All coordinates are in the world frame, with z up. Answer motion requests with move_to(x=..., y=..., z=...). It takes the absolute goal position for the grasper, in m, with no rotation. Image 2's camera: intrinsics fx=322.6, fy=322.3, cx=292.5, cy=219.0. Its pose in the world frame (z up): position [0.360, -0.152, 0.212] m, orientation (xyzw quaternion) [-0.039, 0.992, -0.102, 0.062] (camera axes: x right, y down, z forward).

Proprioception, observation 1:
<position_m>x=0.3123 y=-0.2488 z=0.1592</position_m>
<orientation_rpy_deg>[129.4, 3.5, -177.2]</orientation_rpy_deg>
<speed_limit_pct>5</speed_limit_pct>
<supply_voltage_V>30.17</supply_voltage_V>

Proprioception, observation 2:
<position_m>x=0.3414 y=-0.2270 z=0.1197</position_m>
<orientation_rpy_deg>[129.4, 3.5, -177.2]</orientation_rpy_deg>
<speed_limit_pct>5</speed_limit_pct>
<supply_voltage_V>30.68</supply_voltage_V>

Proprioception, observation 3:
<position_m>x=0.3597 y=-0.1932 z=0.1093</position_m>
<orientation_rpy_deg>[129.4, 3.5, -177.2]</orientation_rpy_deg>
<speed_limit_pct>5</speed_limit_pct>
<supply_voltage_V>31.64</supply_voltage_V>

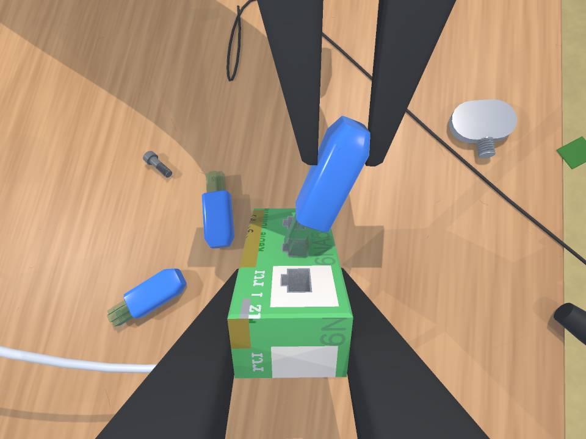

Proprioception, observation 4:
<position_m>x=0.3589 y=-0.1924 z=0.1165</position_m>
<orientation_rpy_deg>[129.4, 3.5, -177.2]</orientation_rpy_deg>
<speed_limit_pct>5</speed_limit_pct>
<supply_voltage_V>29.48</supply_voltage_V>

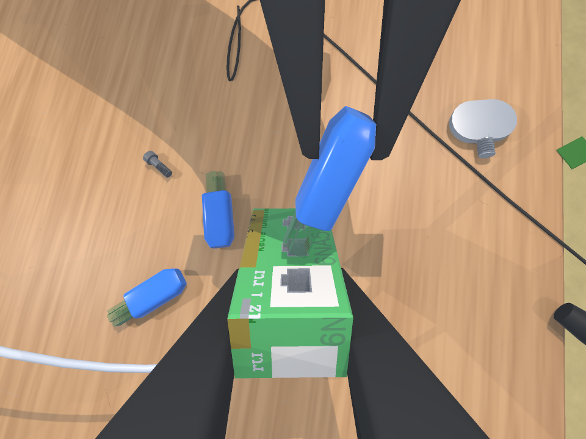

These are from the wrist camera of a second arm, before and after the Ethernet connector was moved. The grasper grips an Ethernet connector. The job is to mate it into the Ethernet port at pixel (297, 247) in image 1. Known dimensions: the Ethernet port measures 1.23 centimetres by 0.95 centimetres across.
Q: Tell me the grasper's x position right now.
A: 0.3589
